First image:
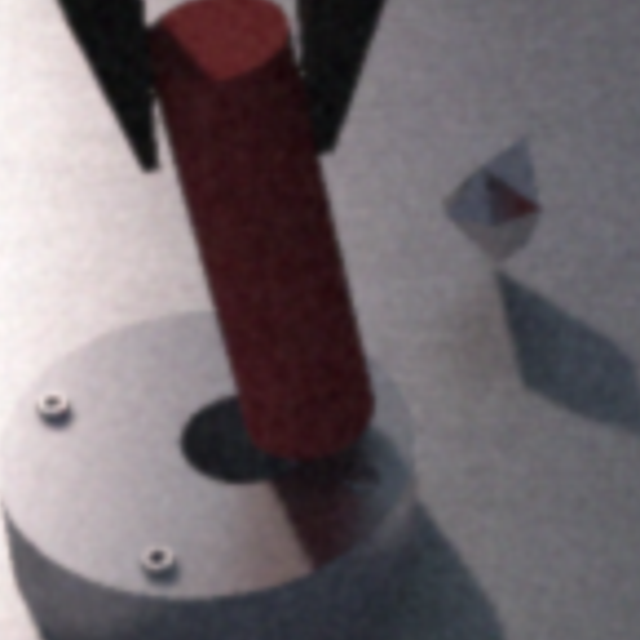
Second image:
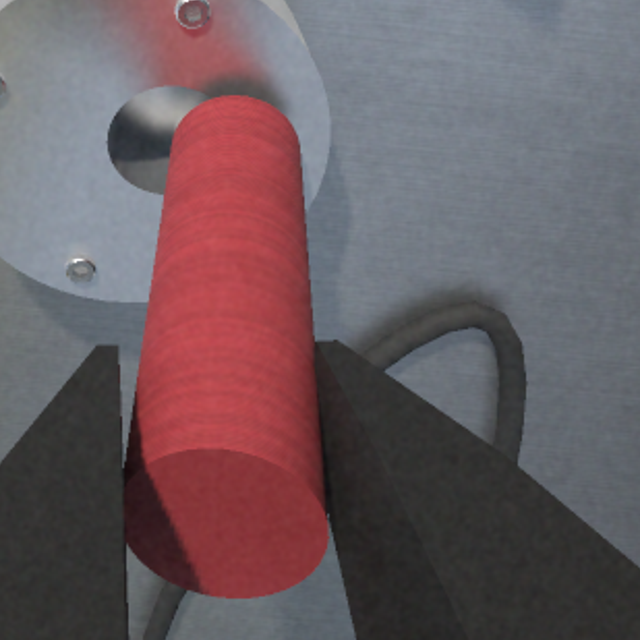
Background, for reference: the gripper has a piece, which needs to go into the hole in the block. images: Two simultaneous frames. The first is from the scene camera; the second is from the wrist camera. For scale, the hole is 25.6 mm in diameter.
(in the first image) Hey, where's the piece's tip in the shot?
(310, 412)
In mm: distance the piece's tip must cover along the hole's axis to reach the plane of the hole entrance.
4.7 mm
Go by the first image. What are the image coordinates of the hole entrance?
(246, 438)
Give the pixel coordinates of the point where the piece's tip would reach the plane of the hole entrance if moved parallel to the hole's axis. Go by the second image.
(232, 140)
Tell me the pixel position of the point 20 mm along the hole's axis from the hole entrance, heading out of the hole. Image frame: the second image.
(176, 195)
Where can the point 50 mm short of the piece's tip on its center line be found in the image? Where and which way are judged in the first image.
(260, 214)
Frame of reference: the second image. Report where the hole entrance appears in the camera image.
(169, 141)
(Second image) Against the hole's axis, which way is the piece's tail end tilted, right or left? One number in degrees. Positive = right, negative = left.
-8
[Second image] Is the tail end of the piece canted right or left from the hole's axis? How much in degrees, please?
Left, 8 degrees
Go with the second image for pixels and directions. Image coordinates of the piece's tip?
(235, 152)
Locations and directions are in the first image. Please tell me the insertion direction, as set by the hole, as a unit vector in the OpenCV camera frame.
[-0.05, 0.74, 0.67]
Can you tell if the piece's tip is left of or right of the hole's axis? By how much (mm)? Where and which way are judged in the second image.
Right, 12.5 mm
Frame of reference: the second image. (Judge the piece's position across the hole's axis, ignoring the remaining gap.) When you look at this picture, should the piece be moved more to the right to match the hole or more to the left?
left
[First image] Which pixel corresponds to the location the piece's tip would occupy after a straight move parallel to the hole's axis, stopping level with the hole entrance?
(311, 430)
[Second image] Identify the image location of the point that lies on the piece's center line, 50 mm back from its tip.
(229, 313)
